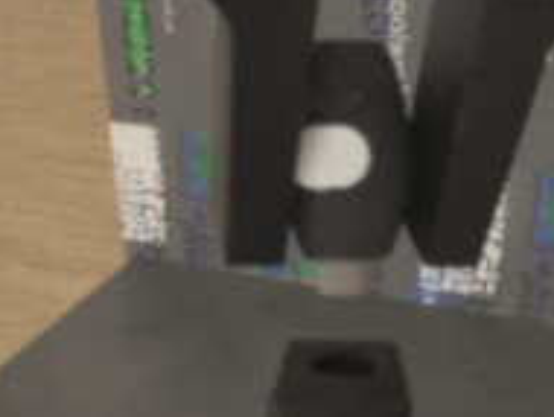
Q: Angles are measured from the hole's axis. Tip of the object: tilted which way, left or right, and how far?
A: 2° to the right
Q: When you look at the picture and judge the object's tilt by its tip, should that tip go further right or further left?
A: The tip should go further left.
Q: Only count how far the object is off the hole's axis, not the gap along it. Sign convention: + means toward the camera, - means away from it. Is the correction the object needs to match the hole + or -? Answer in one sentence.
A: The correction is +.
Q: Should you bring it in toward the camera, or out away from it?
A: In toward the camera
